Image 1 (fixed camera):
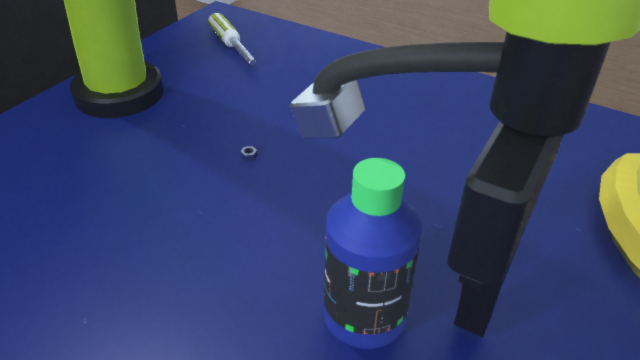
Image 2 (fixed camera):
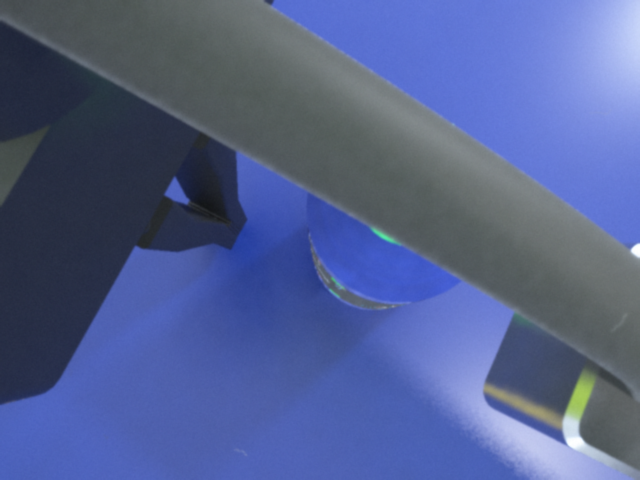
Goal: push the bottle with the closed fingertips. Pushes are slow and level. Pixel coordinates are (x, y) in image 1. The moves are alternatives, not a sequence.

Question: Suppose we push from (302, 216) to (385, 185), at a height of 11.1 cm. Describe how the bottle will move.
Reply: It starts to tip over.

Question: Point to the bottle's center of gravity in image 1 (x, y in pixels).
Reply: (370, 262)

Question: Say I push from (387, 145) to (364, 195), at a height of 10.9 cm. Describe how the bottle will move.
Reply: It starts to tip over.
